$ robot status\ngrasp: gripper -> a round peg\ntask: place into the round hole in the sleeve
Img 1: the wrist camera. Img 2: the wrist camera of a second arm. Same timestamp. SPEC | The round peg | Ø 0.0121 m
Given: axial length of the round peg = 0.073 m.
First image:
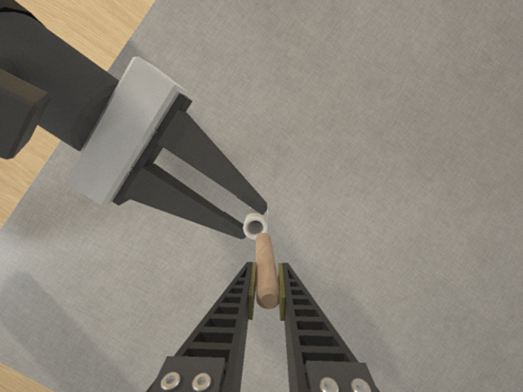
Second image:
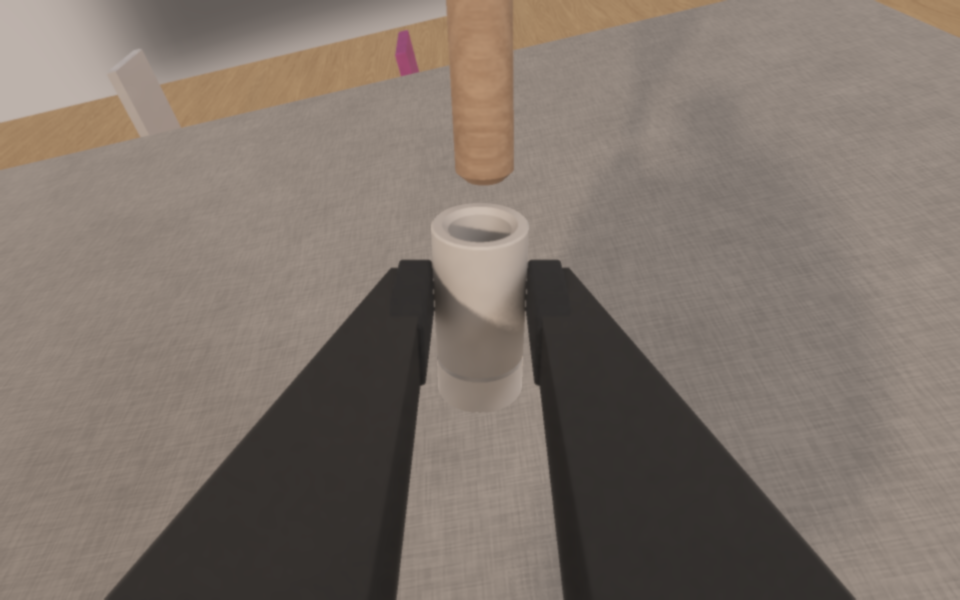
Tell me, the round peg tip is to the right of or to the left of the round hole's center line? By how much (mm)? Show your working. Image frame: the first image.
Tip at (263, 238), round hole at (255, 228)
Gap along the axis ≈ 6.0 mm
Pushed straight in, it lands at (263, 235)
Its miss has a component of 8.7 px to the right
Scale that way ≈ 1.25 px/mm
Offset = 8.7 / 1.25 = 7.0 mm
So: 7.0 mm right
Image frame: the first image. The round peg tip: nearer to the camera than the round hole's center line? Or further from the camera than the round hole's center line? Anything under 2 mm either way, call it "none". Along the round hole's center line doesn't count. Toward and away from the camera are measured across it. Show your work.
The first image: tip at (263, 238), round hole at (255, 228)
The second image: tip at (485, 178), round hole at (479, 223)
Let g be the gap along the axis, d the offset away from the first image's camera, and s the offset to the right in the first image
s ≈ 6.9 mm
In the first image it looks 6.8 mm out along the axis: 0.36 g + 0.93 d - 0.05 s = 6.8
In the second image it looks 9.3 mm out along the axis: 0.89 g + 0.24 d + 0.4 s = 9.3
Solving: g = 5.9 mm, d = 5.4 mm
So: further
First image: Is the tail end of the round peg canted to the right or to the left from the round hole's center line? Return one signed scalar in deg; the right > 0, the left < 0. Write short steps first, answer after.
Tip at (263, 238)
50 mm back along its center line: (266, 274)
If it were straight, that would be at (260, 274)
The difference has a component of 5.6 px to the right
At about 1.76 px/mm, that's 5.6 / 1.76 = 3.2 mm
Its tail end leans asin(3.2 / 50) = 4° that way, so its tip points to the left
So: +4
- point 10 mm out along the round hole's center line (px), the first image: (254, 233)
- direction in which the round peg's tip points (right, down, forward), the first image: [-0.04, -0.23, 0.97]
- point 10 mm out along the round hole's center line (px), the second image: (479, 177)
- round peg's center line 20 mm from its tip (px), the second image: (481, 78)
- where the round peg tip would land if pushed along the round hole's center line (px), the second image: (484, 204)
